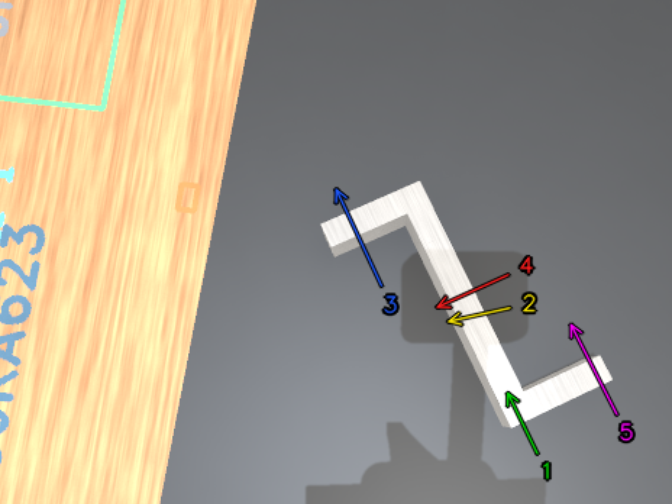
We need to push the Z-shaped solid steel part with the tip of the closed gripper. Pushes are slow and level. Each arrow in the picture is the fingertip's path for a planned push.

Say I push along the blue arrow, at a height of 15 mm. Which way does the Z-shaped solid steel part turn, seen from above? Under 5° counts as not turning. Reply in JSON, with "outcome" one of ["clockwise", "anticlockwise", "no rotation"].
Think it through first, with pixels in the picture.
The push goes from (381, 286) to (336, 189).
In the picture, it goes mostly up.
The center of mass is at (461, 304).
The push's line passes left of the center of mass.
Pushing up, left of the center of mass, turns it clockwise.
Answer: {"outcome": "clockwise"}
